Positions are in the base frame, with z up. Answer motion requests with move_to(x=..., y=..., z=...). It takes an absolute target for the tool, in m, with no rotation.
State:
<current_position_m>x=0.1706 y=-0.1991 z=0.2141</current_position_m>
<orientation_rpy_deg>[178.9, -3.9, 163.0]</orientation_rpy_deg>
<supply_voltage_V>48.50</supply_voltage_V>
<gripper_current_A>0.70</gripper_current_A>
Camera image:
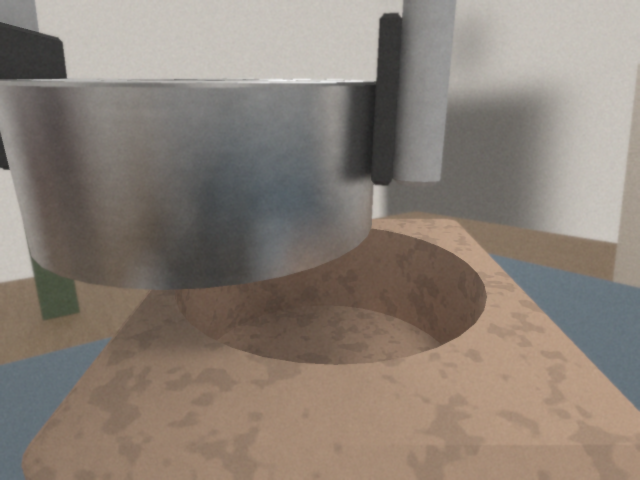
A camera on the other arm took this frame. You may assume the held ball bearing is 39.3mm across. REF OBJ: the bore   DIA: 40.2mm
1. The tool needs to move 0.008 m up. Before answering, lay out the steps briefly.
Now at x=0.1706 y=-0.1991 z=0.2141
Move by x=0.0000 y=0.0000 z=0.0080
x: 0.1706 + 0.0000 = 0.1706
y: -0.1991 + 0.0000 = -0.1991
z: 0.2141 + 0.0080 = 0.2221
=> move_to(x=0.1706, y=-0.1991, z=0.2221)
